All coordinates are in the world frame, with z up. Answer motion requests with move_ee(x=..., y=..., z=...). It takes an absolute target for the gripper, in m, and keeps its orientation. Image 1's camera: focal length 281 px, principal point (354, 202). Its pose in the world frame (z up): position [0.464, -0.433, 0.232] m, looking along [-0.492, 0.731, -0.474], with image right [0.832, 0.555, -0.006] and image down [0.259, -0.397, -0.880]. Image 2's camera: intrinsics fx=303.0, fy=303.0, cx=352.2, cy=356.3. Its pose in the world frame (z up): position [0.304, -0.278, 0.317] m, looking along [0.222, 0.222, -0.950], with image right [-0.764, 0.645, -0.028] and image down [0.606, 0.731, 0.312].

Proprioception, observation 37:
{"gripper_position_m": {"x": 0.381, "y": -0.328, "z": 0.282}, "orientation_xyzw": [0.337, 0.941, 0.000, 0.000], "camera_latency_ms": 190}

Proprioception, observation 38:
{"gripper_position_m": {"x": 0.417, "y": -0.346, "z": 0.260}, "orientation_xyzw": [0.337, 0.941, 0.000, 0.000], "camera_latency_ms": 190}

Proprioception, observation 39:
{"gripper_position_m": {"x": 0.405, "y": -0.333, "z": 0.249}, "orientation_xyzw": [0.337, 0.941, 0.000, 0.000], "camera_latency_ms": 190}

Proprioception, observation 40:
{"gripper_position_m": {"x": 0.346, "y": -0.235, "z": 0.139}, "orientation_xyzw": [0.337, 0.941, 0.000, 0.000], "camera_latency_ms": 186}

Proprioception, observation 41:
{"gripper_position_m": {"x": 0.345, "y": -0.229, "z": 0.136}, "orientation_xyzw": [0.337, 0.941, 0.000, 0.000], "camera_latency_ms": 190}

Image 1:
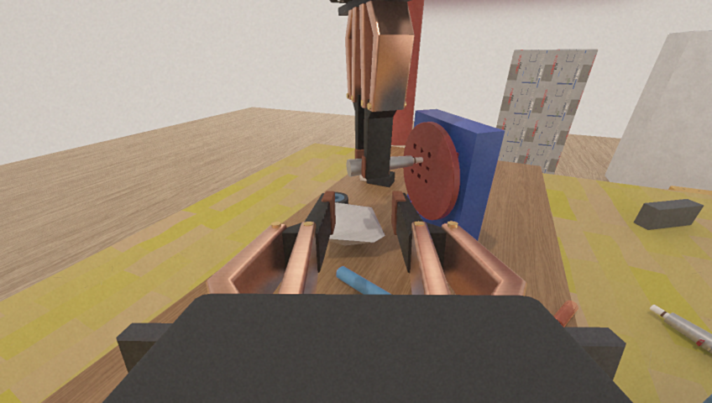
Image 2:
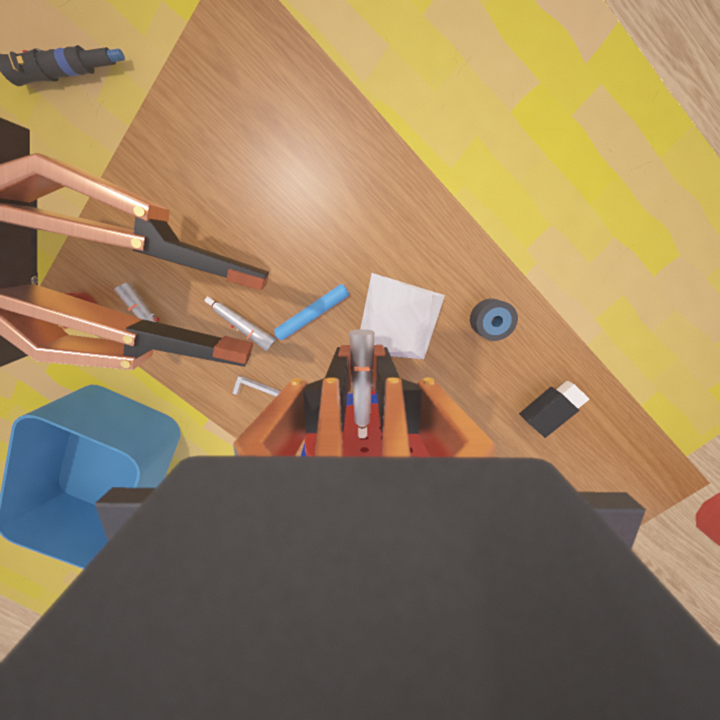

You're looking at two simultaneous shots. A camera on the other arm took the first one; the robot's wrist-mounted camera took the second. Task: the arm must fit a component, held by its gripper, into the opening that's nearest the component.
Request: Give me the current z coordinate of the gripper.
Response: 0.136
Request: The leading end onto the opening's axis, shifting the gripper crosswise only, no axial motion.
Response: move_ee(x=0.344, y=-0.228, z=0.139)
